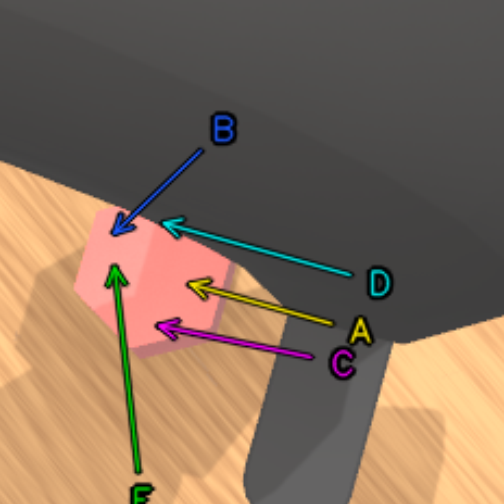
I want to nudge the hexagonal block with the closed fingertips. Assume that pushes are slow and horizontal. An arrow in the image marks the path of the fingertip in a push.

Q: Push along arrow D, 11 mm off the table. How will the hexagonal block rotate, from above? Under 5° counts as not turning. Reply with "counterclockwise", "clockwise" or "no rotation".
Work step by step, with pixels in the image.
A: The push goes from (350, 275) to (163, 223).
In the image, it goes mostly left.
The center of mass is at (157, 277). Projected to the push's height, it's at (159, 281).
The push's line passes above the center of mass.
Pushing left, above the center of mass, turns it counterclockwise.
Answer: counterclockwise
